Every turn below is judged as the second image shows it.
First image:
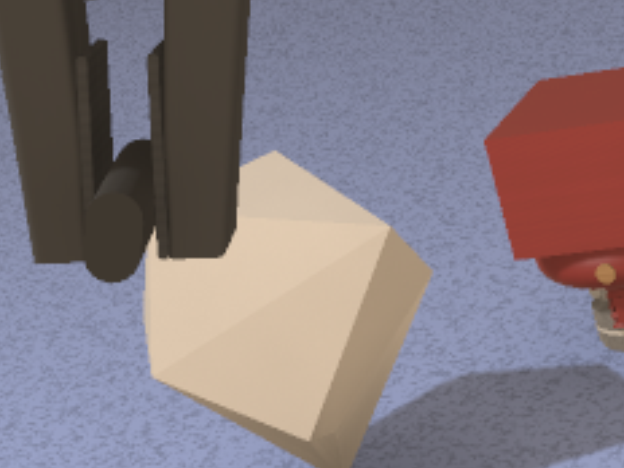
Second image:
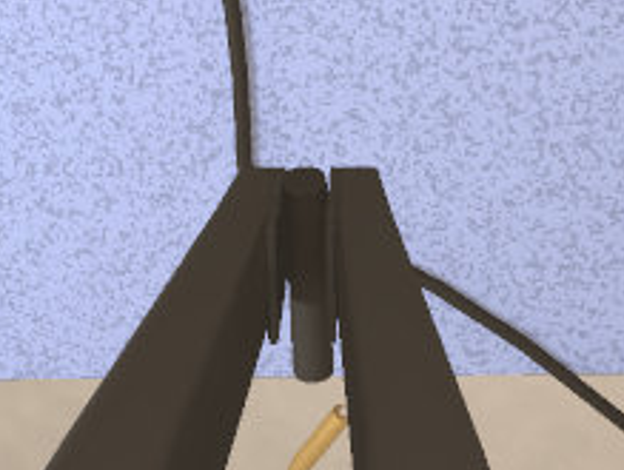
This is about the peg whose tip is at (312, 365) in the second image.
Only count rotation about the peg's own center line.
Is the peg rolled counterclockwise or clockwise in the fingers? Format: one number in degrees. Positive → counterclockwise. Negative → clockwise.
7.6
